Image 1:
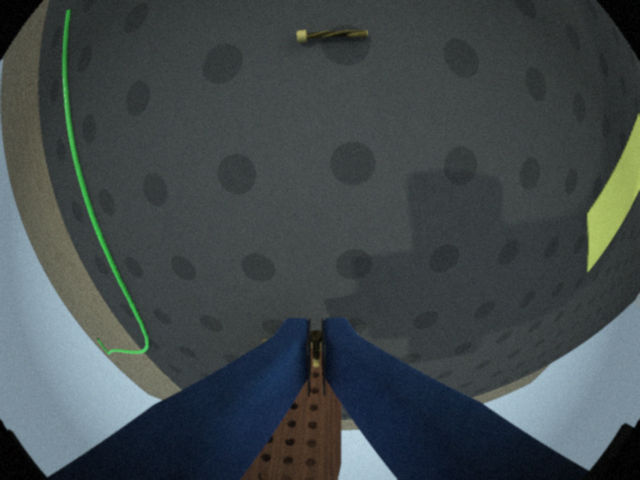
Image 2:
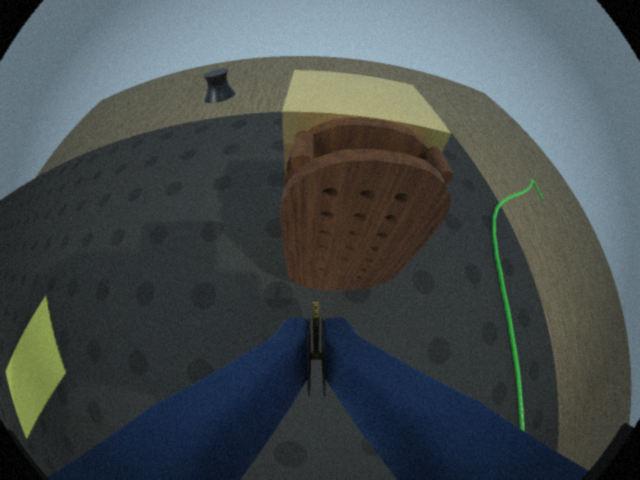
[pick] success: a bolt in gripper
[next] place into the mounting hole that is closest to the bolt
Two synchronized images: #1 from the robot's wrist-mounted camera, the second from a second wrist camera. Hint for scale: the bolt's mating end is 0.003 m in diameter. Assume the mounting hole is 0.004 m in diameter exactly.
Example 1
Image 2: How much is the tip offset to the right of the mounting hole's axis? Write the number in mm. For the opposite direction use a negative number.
0
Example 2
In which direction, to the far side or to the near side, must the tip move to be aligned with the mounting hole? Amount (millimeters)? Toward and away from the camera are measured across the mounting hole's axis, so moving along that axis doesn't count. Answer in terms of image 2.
1 mm to the far side
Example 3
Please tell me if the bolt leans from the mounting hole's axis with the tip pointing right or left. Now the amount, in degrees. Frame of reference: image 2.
0 deg
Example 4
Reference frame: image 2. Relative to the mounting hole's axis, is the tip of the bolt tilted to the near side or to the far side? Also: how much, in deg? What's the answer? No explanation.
0 deg
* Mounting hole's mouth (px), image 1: (315, 374)
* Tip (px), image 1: (316, 364)
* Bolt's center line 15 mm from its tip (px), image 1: (316, 346)
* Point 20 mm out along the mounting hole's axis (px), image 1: (315, 353)
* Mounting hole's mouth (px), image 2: (316, 277)
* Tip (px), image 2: (315, 302)
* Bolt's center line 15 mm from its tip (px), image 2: (316, 339)
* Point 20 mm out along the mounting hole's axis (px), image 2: (316, 324)
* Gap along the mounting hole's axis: 11 mm
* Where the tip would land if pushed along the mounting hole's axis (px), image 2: (315, 277)
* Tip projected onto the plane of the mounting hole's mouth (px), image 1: (316, 375)
